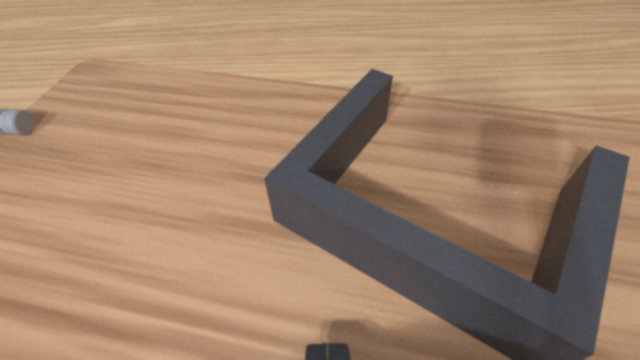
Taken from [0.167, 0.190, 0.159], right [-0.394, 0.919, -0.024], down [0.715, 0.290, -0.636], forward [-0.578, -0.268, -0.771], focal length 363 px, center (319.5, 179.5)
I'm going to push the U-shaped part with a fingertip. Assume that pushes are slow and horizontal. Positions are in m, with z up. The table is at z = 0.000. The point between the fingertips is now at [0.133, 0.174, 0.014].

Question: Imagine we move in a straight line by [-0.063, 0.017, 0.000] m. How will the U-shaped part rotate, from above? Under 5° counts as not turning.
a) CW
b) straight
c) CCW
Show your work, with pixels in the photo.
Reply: The push goes from [327, 348] to [413, 230].
In the photo, it goes mostly up.
The center of mass is at [427, 211]. Projected to the push's height, it's at [425, 216].
The push's line passes through the center of mass.
Pushing up, through the center of mass, slides it with almost no turn.
Answer: b
